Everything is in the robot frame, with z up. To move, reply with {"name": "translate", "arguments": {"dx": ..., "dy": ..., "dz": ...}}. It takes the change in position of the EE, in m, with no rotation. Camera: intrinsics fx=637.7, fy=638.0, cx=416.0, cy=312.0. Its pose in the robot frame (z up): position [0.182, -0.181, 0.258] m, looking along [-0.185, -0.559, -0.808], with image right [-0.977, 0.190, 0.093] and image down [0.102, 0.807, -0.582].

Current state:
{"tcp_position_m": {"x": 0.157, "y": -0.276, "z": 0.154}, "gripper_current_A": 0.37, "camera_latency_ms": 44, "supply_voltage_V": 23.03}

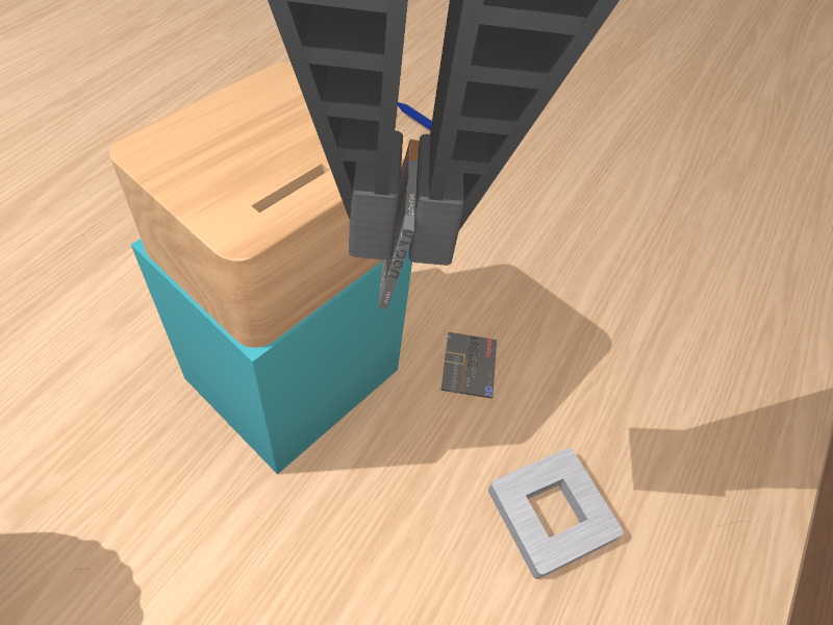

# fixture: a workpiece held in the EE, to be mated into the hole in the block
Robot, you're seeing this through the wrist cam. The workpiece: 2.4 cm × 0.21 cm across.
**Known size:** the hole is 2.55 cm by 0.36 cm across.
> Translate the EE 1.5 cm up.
{"name": "translate", "arguments": {"dx": 0.000, "dy": 0.000, "dz": 0.015}}
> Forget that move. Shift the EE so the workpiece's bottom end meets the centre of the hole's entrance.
{"name": "translate", "arguments": {"dx": 0.020, "dy": -0.036, "dz": -0.006}}
